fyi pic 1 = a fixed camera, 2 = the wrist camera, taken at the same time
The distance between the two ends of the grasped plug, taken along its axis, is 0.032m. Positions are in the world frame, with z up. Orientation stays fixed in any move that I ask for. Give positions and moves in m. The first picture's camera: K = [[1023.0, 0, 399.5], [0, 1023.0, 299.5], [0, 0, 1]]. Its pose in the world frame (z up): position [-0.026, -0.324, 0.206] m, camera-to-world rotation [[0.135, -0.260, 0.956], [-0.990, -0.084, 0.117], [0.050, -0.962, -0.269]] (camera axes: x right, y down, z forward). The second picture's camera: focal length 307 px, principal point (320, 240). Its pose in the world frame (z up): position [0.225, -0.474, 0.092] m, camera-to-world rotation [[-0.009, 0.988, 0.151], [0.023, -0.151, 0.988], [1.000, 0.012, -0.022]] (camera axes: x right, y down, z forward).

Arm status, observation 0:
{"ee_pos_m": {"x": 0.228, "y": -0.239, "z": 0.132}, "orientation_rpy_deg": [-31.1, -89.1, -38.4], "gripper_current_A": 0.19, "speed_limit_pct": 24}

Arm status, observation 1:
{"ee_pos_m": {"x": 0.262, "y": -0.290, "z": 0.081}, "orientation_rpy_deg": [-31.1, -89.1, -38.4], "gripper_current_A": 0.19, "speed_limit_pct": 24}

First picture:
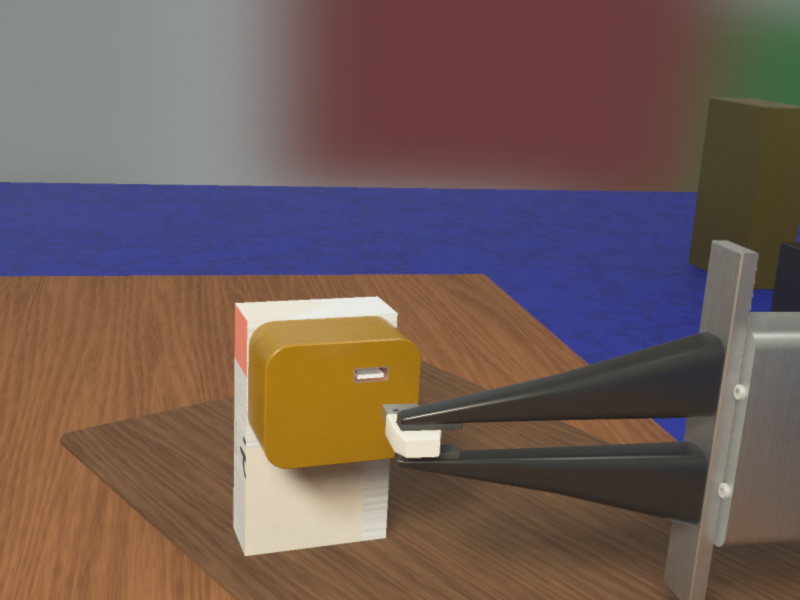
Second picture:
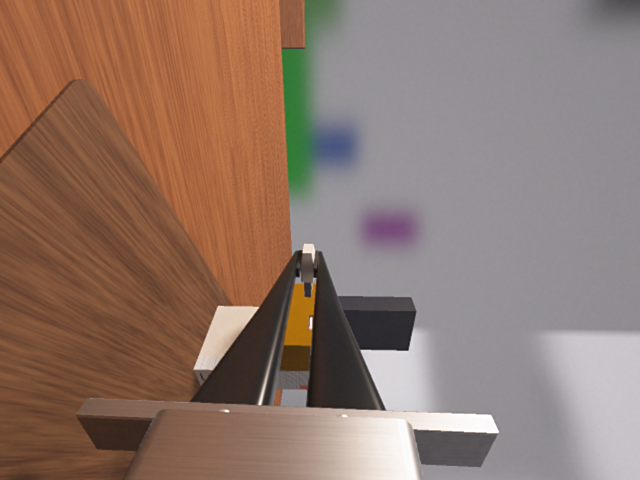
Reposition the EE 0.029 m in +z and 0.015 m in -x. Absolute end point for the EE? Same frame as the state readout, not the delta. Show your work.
Now at {"x": 0.262, "y": -0.290, "z": 0.081}
Move by {"x": -0.015, "y": 0.000, "z": 0.029}
x: 0.262 - 0.015 = 0.247
y: -0.290 + 0.000 = -0.290
z: 0.081 + 0.029 = 0.110
Answer: {"x": 0.247, "y": -0.290, "z": 0.110}
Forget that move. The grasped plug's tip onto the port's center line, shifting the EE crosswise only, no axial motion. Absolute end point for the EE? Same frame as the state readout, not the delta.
{"x": 0.262, "y": -0.290, "z": 0.083}
